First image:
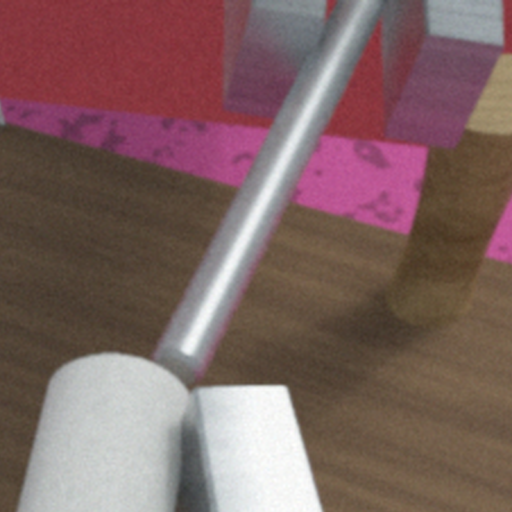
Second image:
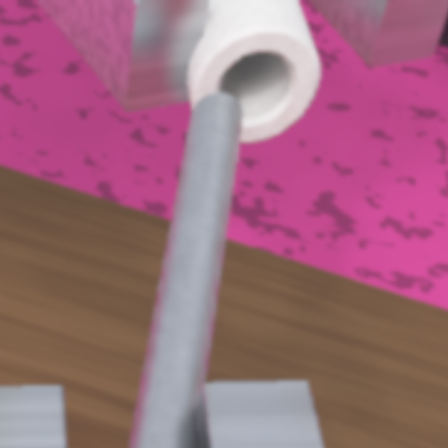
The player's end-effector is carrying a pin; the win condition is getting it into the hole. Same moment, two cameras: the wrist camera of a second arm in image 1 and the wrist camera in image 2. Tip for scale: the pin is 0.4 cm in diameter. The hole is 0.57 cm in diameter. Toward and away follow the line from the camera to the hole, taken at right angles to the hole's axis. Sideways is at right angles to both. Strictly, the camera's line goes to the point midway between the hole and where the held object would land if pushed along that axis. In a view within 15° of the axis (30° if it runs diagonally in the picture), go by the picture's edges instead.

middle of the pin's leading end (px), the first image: [174, 371]
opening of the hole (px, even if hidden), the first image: [119, 397]
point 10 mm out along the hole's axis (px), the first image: [141, 292]
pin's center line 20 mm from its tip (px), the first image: [267, 188]
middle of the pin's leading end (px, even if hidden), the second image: [217, 113]
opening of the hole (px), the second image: [255, 89]
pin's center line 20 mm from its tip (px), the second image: [192, 267]
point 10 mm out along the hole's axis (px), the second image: [276, 161]
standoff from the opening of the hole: 0.3 cm
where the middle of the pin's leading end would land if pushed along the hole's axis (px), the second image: [211, 91]
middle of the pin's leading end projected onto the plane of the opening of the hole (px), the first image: [167, 407]
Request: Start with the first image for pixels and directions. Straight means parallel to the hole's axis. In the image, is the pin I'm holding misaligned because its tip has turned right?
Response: No
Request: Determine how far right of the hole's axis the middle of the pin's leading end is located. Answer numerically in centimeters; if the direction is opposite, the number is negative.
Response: 0.3
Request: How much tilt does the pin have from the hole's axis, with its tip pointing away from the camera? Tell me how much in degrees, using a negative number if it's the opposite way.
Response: 0.2
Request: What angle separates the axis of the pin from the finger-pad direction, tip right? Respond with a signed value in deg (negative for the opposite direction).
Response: -13.1
